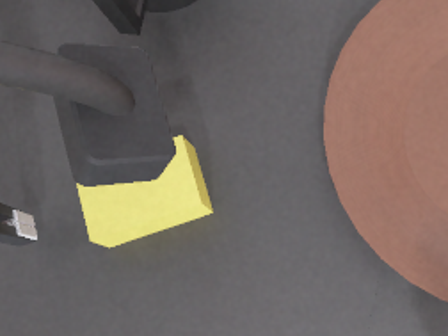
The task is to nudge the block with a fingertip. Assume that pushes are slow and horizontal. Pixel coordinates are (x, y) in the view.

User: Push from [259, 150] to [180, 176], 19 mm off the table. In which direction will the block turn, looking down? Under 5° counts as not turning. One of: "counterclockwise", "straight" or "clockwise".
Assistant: straight
